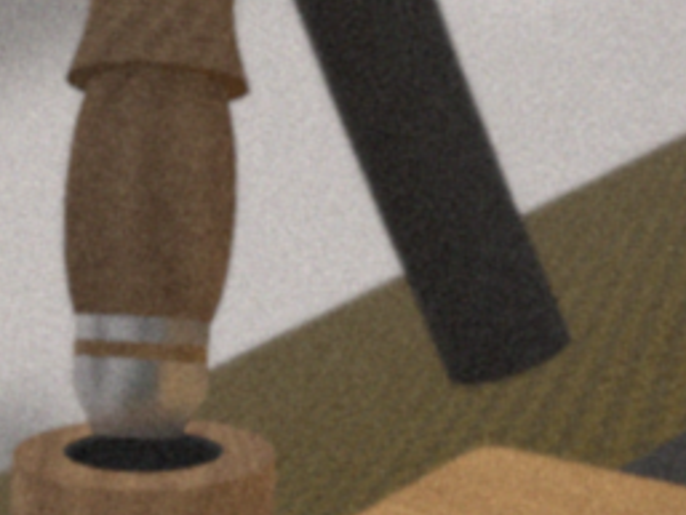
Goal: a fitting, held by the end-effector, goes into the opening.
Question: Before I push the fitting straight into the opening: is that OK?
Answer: Not yet. Tilt the fitting's back end 4° to the left and 11° nearer to the camera, pivoting on its tip. Move the fitting 0.07 cm to the right and 0.14 cm nearer to the camera. Then push it straight in.
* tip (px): [135, 435]
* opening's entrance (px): [143, 449]
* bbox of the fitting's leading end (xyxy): [91, 431, 180, 439]
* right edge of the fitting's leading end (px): [180, 437]
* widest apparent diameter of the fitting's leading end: 89 px
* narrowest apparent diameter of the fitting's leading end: 5 px
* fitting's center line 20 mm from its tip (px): [148, 228]
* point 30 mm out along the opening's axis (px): [142, 131]
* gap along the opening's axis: 0.10 cm
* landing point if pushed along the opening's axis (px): [135, 445]
